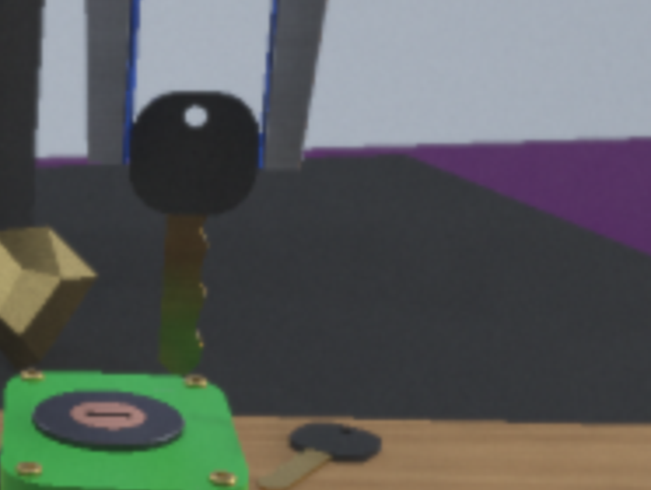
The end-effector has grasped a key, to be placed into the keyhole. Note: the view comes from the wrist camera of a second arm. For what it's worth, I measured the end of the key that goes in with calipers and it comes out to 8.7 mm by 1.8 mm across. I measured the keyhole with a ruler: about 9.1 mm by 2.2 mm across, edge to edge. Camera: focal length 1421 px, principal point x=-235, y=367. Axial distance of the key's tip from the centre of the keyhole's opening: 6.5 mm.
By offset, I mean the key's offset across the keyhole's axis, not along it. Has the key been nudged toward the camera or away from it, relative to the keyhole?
Away from it
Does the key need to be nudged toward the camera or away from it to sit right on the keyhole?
Toward it
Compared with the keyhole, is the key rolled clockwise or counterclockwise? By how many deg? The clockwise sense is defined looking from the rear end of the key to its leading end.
Can't tell exactly from this view: somewhere between 37° clockwise and 0°. I'd look again from closer, or from another side.
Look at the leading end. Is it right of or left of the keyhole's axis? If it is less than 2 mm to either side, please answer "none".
right
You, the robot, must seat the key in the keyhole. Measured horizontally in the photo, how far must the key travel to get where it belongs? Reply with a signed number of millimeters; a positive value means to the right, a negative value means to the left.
-13.7 mm
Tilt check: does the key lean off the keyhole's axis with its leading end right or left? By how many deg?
right, 1°
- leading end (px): x=179, y=374
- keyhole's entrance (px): x=107, y=414
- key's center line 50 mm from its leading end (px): x=194, y=133
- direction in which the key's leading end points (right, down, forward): [0.03, 0.95, 0.32]
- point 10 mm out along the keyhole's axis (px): x=110, y=368
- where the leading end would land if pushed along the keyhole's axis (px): x=177, y=403
